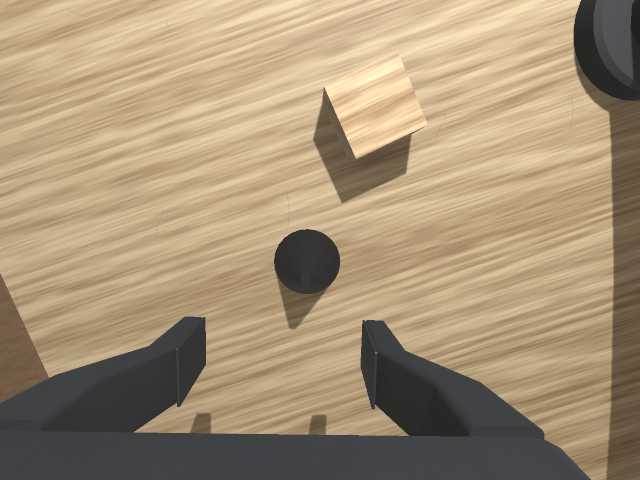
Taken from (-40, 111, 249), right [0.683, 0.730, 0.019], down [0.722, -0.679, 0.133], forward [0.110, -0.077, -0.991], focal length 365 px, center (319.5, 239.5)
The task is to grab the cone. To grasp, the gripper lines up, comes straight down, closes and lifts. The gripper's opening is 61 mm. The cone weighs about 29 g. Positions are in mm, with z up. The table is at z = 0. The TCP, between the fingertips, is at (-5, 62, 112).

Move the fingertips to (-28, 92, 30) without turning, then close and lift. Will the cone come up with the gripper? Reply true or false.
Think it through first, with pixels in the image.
Open fingertips: (252, 225) and (354, 228)
Their height above the table: 30 mm
Way in: clear.
Between the pads: nothing. They close 7 mm to the side of it.
Answer: false

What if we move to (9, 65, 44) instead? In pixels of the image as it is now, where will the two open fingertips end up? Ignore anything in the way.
(261, 306) and (365, 308)

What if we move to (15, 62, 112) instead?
(242, 376) and (395, 378)

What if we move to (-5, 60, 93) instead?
(215, 325) and (352, 328)

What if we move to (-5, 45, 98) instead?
(187, 353) and (327, 356)
